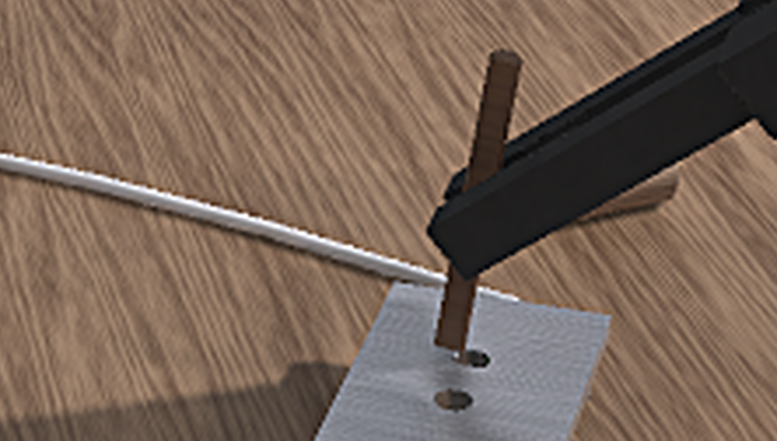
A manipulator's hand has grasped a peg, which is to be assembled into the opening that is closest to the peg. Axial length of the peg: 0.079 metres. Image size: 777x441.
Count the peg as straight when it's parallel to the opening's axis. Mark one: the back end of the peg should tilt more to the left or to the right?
left
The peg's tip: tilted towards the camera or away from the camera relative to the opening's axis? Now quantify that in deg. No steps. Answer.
1° away
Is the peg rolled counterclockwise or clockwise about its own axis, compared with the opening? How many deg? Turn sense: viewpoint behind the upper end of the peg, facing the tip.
Can't tell exactly from this view: probably between 40° clockwise and 10° counterclockwise. I'd look again from closer, or from another side.
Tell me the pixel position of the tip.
(449, 346)
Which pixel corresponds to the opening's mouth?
(471, 359)
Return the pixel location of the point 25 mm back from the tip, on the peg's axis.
(466, 258)
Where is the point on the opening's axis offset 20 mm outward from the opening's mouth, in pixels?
(474, 287)
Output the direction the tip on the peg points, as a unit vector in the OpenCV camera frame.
[-0.07, 0.88, 0.47]
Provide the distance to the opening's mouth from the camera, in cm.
69.4 cm
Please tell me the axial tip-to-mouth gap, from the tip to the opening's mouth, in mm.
2.6
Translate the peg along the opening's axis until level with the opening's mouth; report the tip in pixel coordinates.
(448, 355)
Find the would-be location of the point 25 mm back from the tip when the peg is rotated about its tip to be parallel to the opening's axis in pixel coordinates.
(452, 255)
